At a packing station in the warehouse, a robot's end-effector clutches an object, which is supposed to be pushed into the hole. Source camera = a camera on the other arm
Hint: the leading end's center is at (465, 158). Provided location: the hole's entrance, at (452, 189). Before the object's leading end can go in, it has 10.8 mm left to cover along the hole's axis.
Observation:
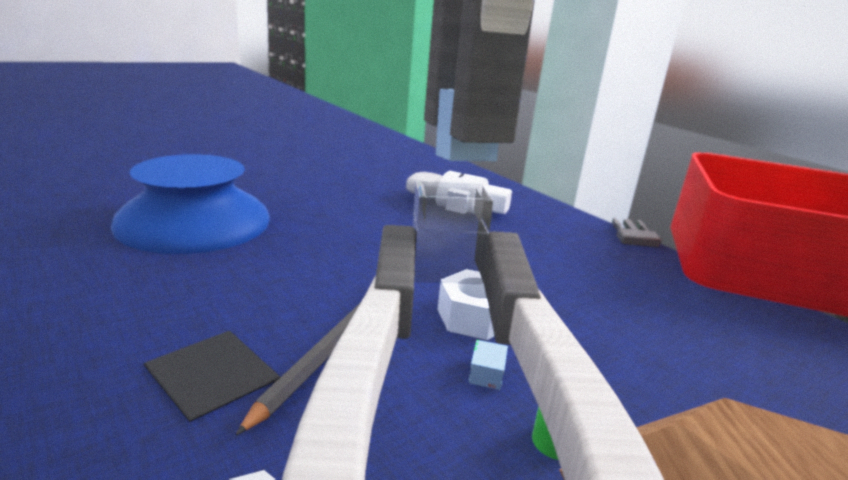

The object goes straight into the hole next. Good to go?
Not yet. Tilt the object's rear end 5° toward the camera, pivoting on its leading end. Roll it 15° clockwise, as seen from its rear end. Move the object 3.1 mm left and 1.5 mm away from the camera. Then guide it straight in.
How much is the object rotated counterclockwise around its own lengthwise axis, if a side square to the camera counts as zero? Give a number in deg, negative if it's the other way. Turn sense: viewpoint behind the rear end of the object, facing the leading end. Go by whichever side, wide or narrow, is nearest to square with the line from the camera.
24
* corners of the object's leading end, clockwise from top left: (435, 155), (480, 155), (496, 161), (449, 160)
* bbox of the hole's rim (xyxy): [423, 182, 483, 197]
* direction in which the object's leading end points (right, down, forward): [-0.06, 0.96, 0.28]
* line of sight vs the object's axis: 83°
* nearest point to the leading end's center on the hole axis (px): (455, 156)
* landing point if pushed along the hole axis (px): (462, 191)
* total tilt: 5°
